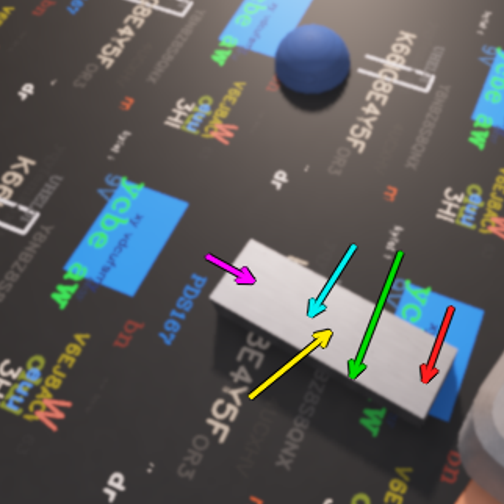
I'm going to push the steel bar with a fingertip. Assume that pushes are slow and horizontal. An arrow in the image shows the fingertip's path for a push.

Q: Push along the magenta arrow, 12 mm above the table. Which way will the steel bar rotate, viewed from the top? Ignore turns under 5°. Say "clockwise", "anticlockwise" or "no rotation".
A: no rotation
